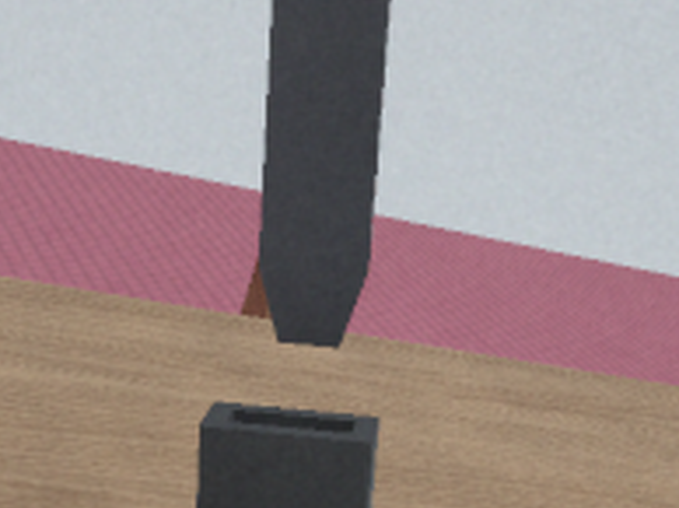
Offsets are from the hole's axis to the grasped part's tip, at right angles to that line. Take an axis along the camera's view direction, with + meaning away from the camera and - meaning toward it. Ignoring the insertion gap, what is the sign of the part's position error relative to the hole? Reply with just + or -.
-

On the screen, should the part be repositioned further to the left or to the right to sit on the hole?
It should be repositioned further to the left.

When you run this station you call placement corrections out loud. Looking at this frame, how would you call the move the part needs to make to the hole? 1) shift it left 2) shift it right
1
